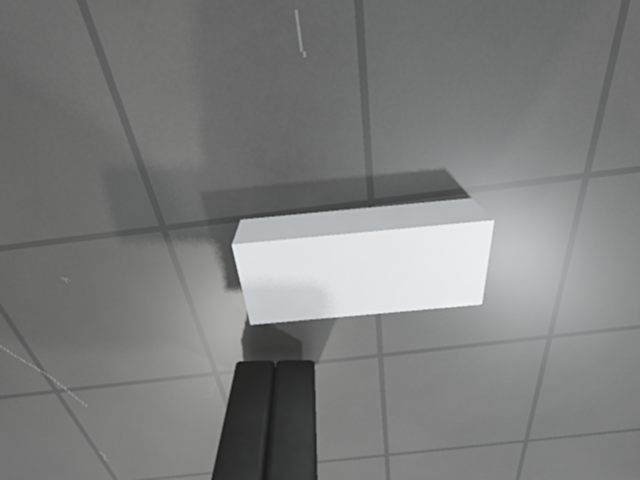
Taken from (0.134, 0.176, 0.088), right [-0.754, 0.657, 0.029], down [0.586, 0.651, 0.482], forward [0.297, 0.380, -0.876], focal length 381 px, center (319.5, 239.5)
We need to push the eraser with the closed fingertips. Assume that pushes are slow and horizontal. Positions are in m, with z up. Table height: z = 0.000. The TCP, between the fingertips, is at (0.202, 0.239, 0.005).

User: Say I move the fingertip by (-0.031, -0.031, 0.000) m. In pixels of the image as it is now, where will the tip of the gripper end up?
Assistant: (280, 250)

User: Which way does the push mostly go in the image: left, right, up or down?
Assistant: up

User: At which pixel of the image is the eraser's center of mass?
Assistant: (360, 261)

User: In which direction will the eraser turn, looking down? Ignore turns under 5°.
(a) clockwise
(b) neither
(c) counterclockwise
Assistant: a
